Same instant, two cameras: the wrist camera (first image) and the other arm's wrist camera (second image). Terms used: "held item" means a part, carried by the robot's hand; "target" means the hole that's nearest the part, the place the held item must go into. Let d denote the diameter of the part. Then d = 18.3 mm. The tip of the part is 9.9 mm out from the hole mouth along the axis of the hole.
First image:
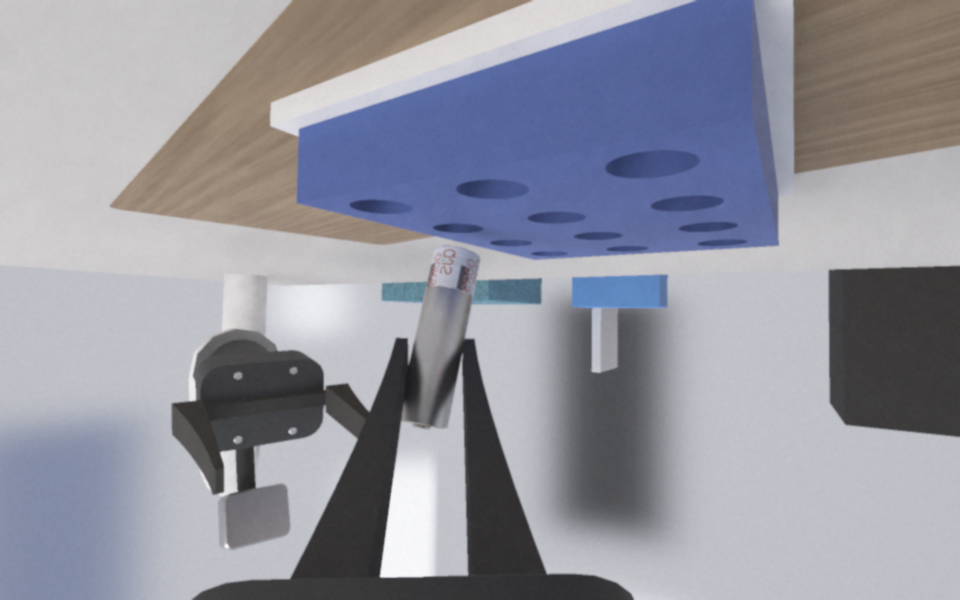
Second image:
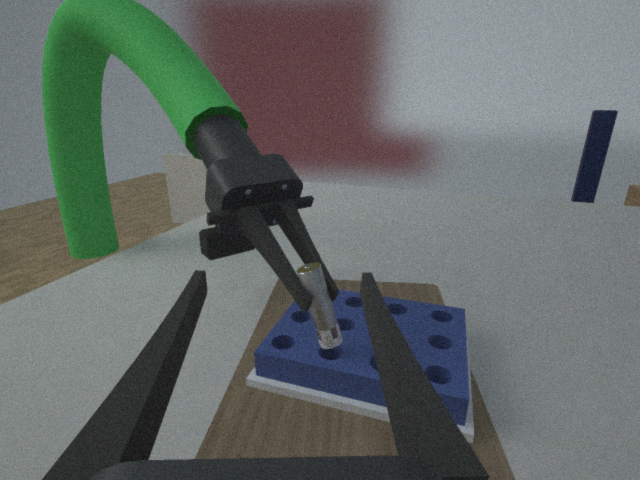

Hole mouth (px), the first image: (458, 228)
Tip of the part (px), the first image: (457, 254)
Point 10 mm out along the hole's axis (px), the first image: (457, 254)
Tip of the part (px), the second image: (331, 342)
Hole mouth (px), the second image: (330, 351)
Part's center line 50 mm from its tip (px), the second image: (313, 285)
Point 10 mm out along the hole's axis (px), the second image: (330, 341)
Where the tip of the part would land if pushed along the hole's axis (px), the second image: (331, 352)
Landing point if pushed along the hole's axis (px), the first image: (458, 229)
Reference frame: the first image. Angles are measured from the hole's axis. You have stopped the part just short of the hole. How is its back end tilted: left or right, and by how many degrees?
Left, 10°
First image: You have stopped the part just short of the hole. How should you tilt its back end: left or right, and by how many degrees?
Right, 10°
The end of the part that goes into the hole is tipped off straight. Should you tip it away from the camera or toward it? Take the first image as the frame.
toward
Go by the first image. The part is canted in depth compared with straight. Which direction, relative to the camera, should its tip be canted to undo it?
Toward the camera
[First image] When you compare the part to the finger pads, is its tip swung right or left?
Right
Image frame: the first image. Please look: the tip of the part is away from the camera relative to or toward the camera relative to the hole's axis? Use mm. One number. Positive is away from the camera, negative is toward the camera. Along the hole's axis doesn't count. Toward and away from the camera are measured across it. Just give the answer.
0.9
